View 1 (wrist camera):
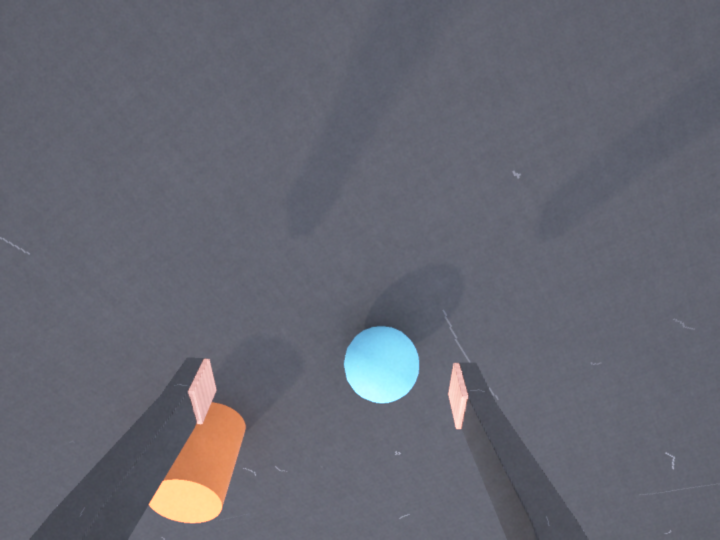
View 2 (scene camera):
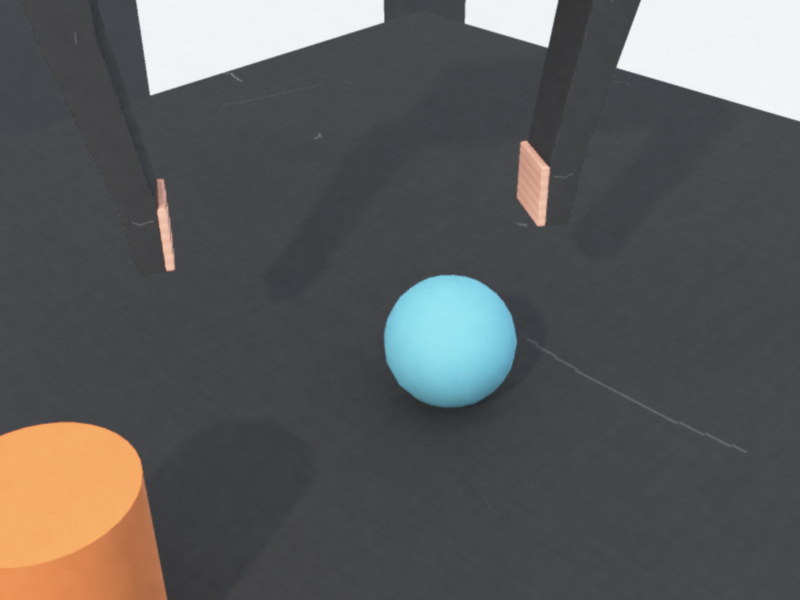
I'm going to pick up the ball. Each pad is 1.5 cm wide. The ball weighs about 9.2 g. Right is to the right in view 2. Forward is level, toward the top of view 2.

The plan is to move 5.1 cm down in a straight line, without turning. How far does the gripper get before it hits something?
About 4.0 cm
